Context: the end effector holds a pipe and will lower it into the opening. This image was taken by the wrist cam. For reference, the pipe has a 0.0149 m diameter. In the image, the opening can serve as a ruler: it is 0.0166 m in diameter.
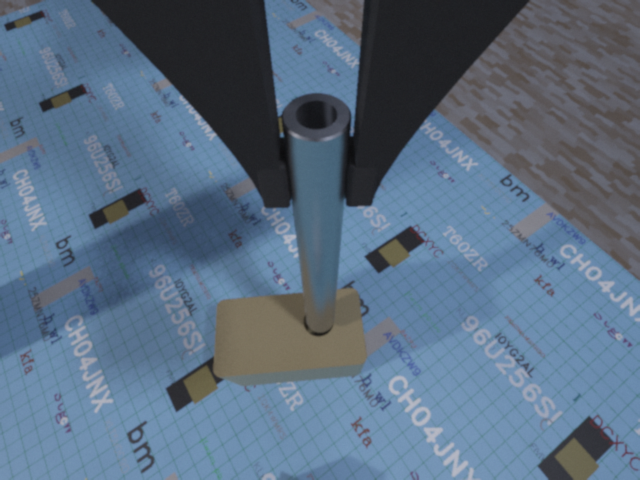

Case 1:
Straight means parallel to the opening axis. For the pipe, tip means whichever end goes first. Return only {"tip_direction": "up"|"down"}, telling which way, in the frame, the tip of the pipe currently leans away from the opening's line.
{"tip_direction": "down"}
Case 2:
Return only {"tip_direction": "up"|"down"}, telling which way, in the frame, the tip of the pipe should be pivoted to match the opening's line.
{"tip_direction": "up"}
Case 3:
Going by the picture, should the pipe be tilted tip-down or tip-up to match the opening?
tip-up
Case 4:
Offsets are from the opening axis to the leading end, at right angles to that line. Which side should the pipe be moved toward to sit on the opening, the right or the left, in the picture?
left
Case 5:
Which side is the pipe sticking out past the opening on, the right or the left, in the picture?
right
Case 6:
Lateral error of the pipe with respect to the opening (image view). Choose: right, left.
Right
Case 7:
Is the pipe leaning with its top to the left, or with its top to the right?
Top to the right
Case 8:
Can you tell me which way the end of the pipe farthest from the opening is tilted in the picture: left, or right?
Right
